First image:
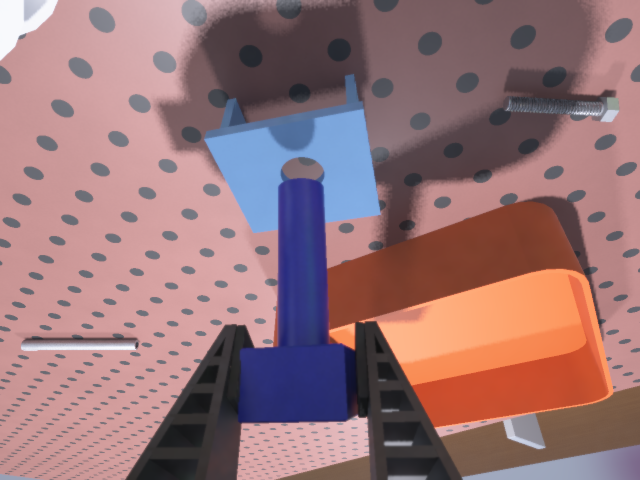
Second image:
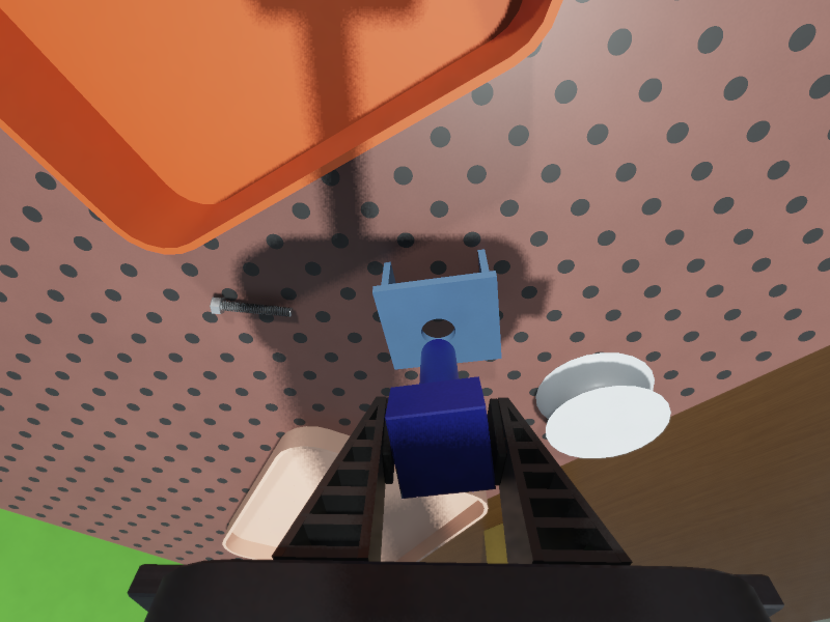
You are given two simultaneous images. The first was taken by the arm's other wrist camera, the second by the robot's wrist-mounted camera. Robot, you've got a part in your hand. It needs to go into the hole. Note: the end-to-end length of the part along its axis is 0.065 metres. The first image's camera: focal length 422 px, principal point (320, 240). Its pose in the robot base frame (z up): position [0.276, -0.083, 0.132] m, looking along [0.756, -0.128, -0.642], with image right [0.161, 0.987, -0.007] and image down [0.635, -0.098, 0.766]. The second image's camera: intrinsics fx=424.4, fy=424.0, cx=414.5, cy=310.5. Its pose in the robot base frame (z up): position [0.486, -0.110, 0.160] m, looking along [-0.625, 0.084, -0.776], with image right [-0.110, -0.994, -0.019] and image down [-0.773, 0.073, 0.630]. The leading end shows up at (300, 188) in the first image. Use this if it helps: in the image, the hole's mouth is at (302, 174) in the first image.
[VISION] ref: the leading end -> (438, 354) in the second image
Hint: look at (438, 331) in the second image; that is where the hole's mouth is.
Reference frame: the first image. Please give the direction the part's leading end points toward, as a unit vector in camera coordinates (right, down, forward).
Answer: [-0.03, -0.95, 0.33]
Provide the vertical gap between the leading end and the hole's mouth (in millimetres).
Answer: 10.4 mm
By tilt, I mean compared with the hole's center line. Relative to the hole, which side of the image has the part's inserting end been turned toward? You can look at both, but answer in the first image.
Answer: Left
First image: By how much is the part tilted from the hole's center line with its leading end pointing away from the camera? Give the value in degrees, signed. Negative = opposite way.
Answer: -21
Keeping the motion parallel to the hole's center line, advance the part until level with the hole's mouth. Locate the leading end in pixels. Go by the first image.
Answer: (302, 166)
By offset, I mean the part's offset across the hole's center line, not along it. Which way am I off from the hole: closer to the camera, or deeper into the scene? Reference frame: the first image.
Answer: Closer to the camera.
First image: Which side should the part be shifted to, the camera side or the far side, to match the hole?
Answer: The far side, 3.3 mm.
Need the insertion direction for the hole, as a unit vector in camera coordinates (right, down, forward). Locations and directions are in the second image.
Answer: [0.02, -0.63, 0.78]
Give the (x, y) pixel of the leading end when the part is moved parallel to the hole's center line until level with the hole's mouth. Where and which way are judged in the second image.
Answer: (437, 337)
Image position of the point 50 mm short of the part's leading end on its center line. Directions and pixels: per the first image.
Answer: (304, 358)
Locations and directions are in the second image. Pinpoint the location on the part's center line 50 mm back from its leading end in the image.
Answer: (440, 423)
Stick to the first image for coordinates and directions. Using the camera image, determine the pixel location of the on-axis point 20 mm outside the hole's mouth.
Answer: (300, 219)
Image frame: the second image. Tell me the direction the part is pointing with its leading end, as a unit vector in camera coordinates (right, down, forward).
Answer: [0.04, -0.31, 0.95]
